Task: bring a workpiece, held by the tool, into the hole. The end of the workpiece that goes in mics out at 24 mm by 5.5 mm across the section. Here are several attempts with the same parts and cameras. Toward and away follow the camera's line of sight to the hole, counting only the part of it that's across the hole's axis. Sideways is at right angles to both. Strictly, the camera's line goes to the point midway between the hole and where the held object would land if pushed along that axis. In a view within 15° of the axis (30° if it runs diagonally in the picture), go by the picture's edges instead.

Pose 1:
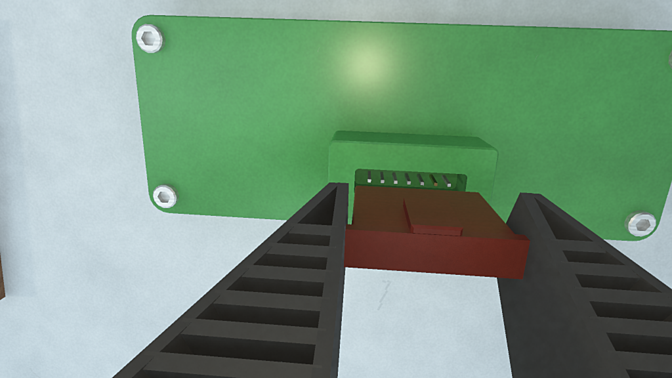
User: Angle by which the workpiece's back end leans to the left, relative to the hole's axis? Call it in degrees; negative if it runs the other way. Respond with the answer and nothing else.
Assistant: 0

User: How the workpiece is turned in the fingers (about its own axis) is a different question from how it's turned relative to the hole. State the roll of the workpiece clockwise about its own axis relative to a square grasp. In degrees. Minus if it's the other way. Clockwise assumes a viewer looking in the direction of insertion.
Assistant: 0

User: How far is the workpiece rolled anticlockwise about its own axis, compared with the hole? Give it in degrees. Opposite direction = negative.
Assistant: 0

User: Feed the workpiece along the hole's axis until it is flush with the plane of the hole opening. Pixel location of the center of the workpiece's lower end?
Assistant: [409, 184]

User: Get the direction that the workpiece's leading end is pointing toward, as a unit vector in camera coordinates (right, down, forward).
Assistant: [0.07, -0.30, 0.95]

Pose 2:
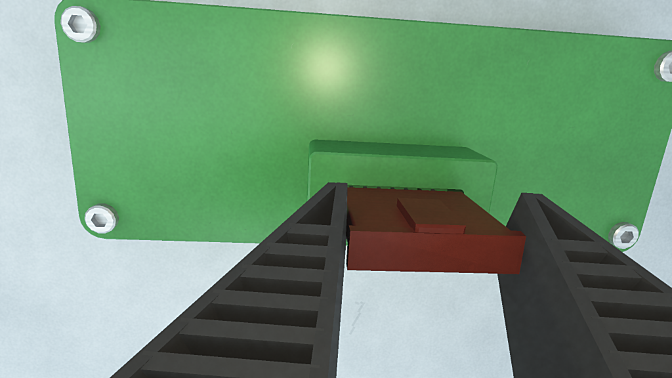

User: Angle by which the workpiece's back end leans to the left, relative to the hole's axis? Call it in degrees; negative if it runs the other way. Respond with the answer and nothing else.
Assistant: 0

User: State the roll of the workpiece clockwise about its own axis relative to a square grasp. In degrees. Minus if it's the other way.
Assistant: 1

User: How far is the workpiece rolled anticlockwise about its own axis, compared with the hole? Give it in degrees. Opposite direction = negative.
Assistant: 0

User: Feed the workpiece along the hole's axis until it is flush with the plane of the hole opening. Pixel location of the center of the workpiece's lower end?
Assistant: [401, 202]

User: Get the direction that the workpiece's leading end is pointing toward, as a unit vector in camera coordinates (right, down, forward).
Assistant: [-0.07, -0.28, 0.96]

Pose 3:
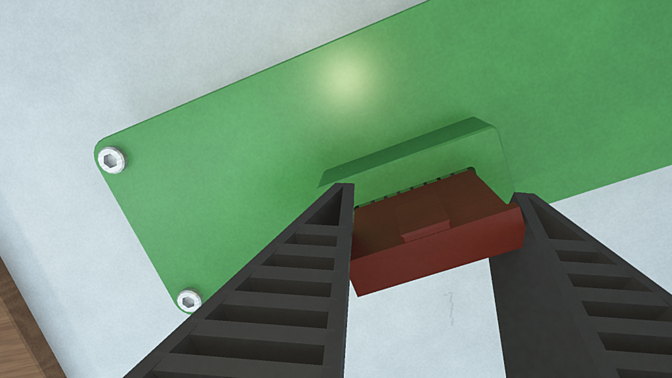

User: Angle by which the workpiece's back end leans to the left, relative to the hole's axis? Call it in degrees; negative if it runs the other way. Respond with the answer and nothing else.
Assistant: 0

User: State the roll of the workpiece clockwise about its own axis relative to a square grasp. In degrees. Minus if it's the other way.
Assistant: -24

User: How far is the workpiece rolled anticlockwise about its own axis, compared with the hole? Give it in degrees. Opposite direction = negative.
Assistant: 0

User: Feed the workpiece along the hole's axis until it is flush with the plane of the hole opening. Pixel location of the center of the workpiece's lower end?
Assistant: [415, 201]

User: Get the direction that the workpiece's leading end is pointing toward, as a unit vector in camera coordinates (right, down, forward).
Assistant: [0.07, -0.29, 0.95]

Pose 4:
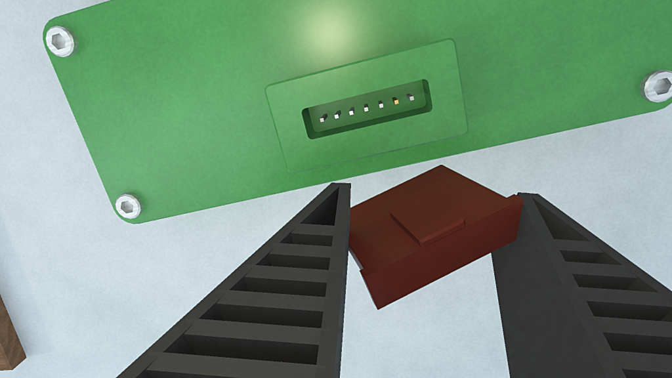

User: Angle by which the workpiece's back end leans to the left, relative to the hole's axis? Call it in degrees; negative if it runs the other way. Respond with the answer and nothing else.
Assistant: -18

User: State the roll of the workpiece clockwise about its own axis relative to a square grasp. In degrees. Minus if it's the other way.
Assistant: -24

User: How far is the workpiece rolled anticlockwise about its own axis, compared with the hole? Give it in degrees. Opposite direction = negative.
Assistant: 8

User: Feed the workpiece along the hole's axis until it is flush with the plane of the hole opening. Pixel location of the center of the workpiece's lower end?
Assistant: [390, 195]

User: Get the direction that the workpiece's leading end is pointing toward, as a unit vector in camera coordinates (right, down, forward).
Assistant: [-0.24, -0.30, 0.92]

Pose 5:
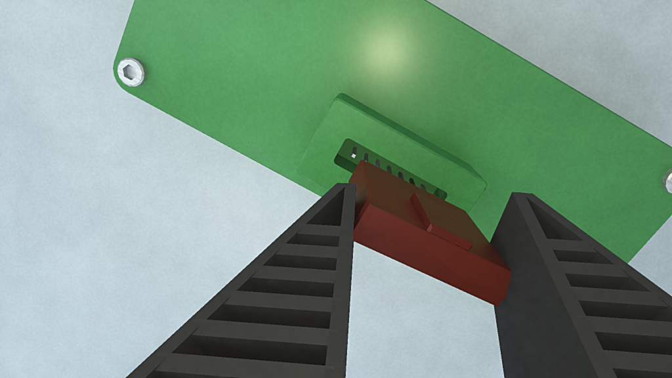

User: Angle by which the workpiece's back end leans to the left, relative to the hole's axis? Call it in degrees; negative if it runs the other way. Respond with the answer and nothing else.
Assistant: -4

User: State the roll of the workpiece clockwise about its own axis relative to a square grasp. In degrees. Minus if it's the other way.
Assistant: 26

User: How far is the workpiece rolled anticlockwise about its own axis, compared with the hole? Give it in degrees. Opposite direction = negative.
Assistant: 1

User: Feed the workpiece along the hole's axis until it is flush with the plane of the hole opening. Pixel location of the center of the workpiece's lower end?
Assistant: [405, 186]

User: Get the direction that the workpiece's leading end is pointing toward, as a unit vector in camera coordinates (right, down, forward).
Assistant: [-0.02, -0.36, 0.93]

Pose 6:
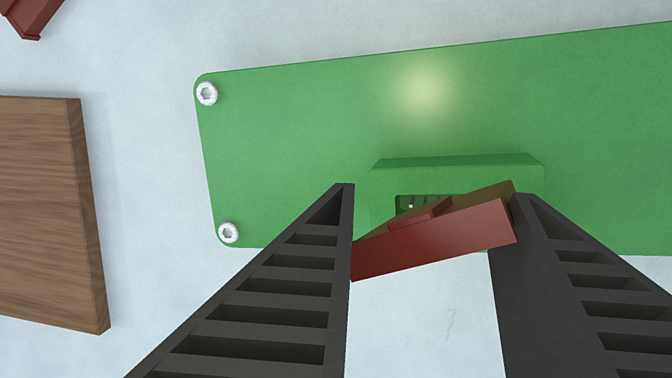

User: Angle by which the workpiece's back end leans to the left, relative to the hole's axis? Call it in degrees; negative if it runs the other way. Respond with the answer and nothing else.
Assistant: 13

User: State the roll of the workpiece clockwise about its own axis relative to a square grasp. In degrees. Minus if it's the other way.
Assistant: -26

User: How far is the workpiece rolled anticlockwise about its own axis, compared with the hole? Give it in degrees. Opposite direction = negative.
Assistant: 20

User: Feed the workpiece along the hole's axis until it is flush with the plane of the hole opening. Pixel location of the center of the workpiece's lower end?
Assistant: [451, 198]

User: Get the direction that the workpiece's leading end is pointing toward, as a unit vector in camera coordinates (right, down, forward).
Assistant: [0.47, -0.15, 0.87]
